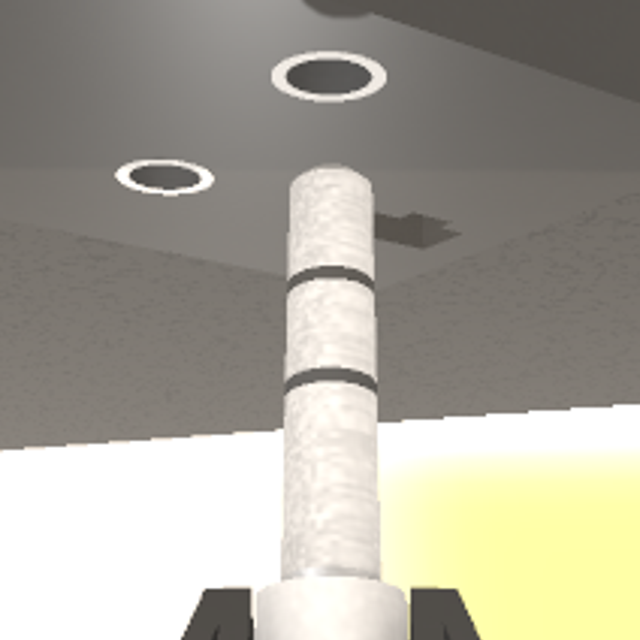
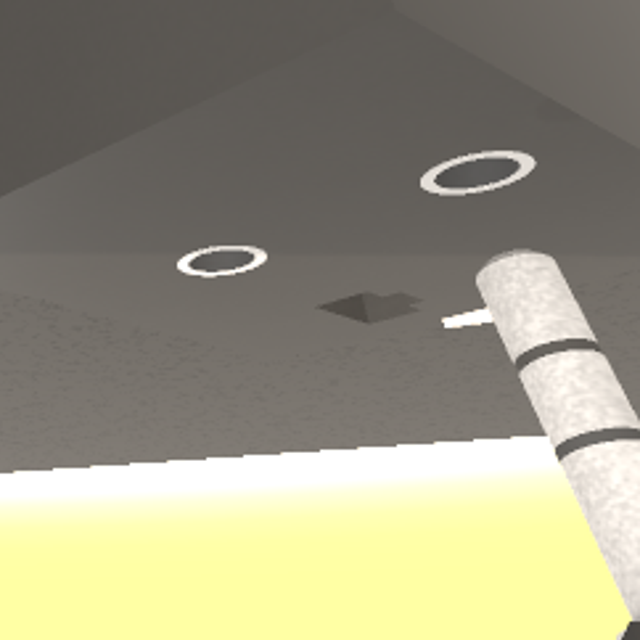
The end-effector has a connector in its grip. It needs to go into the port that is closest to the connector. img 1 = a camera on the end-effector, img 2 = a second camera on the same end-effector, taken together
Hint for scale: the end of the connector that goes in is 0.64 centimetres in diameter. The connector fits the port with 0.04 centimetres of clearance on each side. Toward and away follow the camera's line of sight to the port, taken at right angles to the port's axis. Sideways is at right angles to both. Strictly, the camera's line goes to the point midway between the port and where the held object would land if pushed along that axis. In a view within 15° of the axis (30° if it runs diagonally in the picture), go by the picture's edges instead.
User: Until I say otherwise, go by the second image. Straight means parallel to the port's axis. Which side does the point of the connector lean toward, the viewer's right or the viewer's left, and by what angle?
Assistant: The viewer's left, 6.3°
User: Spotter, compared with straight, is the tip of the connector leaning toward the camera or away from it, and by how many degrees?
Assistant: Away from the camera, 8.9°
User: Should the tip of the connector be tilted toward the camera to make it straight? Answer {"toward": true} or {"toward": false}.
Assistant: {"toward": true}
